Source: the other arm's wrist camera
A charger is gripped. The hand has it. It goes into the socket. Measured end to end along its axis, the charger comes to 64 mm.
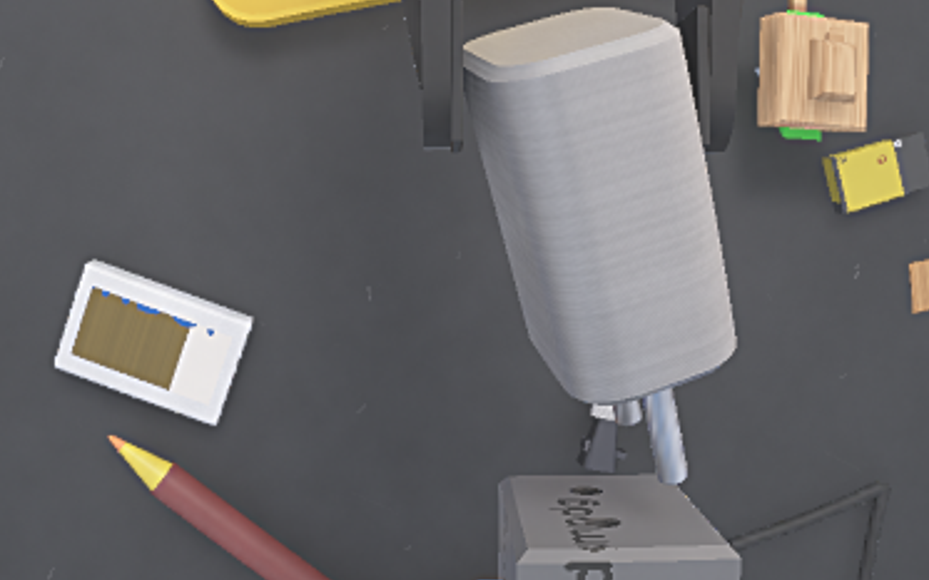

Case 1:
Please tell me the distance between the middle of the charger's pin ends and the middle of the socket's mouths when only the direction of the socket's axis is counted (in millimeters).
10.3 mm
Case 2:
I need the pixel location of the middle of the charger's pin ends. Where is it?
(650,448)
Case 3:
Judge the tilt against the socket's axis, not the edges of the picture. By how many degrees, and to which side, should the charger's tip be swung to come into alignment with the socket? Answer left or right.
11.7 degrees, left
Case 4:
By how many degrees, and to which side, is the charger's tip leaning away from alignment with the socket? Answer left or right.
11.7 degrees, right
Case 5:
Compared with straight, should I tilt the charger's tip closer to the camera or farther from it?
Closer to the camera.
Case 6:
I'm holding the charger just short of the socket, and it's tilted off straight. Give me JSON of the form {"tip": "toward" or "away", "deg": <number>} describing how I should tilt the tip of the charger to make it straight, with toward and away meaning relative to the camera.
{"tip": "toward", "deg": 21.5}
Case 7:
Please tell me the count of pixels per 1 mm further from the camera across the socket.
1.7
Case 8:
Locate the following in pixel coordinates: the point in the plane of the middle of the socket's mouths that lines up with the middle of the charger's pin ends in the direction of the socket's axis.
(647,513)
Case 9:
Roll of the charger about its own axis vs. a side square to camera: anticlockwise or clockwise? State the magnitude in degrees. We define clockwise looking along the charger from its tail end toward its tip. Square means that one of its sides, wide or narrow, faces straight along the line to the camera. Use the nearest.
anticlockwise, 14.8 degrees
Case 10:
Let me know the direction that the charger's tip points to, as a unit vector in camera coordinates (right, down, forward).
[0.26, 0.87, 0.42]
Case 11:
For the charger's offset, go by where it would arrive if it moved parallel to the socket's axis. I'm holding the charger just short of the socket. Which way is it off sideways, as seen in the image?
Right.
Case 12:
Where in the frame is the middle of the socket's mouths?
(593,505)
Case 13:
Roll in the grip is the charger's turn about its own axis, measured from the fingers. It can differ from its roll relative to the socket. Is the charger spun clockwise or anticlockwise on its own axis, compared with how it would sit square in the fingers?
anticlockwise
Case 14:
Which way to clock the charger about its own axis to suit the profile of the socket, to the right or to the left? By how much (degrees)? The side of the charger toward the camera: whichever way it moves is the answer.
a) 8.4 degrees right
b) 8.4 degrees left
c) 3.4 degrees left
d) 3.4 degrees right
b
